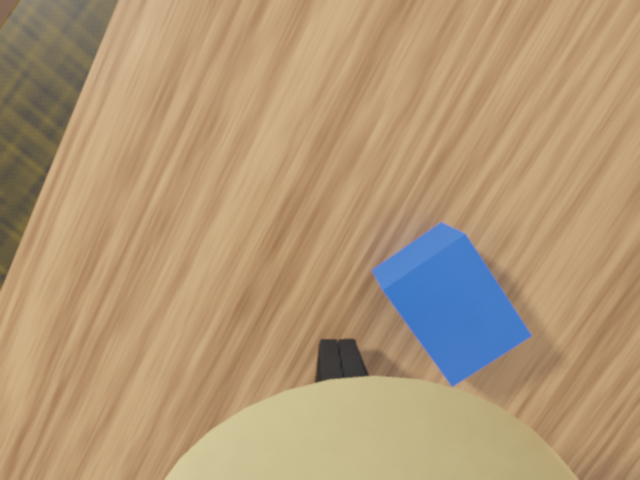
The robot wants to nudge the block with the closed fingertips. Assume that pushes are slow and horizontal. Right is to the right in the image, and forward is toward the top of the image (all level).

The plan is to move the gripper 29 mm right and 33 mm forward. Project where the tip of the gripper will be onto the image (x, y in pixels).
(424, 277)

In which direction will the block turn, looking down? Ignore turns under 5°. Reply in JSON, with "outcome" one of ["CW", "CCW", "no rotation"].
{"outcome": "CW"}

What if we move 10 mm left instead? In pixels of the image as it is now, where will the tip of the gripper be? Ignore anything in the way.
(308, 368)

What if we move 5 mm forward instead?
(337, 355)
